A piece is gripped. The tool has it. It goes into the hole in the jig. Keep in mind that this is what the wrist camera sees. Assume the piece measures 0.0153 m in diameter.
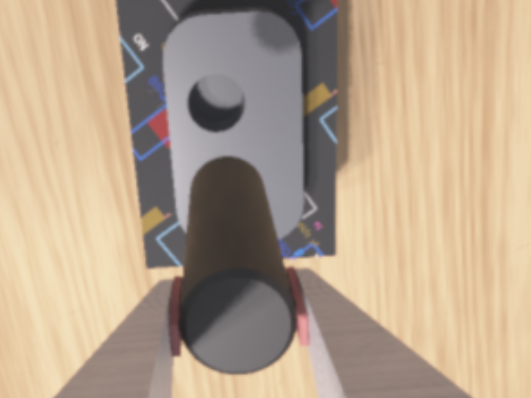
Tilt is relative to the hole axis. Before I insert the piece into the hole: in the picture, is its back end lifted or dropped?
Lifted

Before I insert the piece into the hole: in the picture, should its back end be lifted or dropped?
Dropped

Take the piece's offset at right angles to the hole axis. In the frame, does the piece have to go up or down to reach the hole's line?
It has to go up in the frame.

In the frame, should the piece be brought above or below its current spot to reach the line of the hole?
Above
